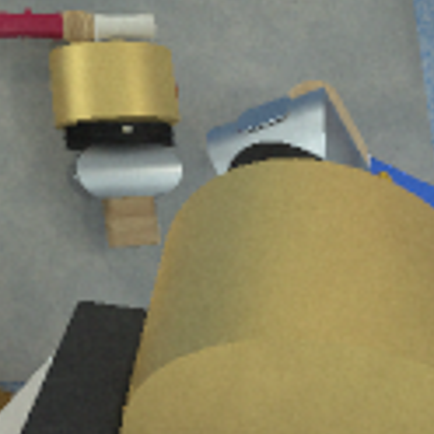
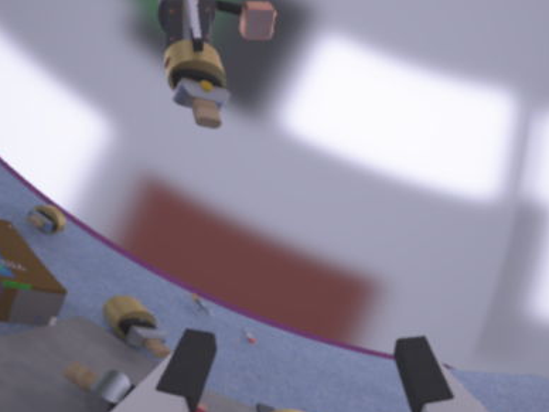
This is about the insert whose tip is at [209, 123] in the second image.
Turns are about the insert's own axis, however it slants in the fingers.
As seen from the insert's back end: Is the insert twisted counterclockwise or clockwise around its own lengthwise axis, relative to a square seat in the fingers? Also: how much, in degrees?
Counterclockwise, 26.0 deg
